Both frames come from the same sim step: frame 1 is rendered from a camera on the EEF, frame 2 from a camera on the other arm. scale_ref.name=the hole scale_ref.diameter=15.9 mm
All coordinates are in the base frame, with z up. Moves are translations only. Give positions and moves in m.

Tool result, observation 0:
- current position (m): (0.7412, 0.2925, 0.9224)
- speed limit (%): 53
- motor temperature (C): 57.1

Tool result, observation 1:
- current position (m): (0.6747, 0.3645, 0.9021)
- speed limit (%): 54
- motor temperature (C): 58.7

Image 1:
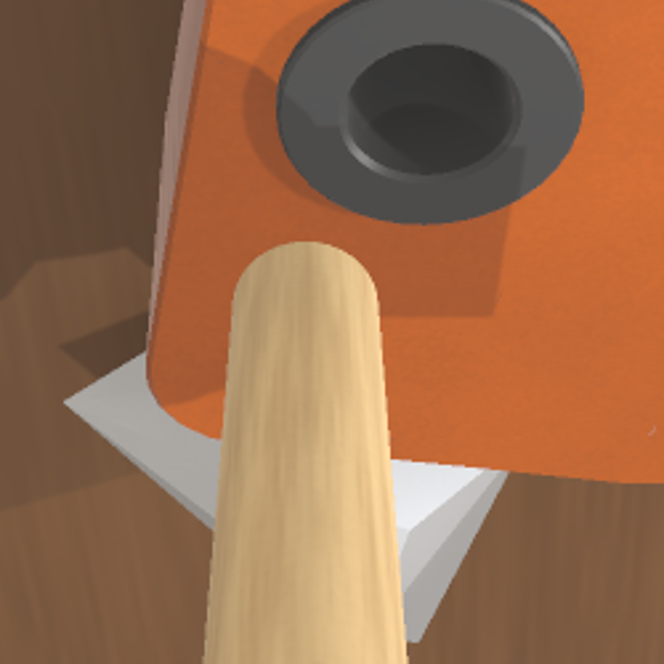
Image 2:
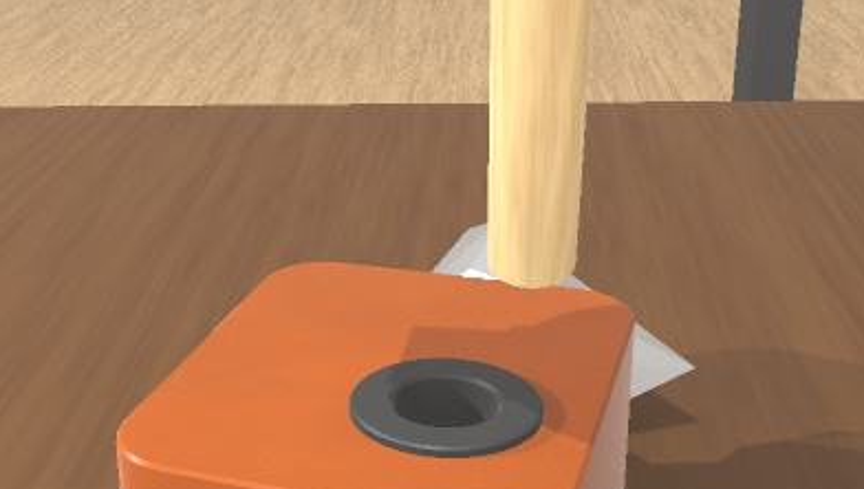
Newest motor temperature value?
58.7 C
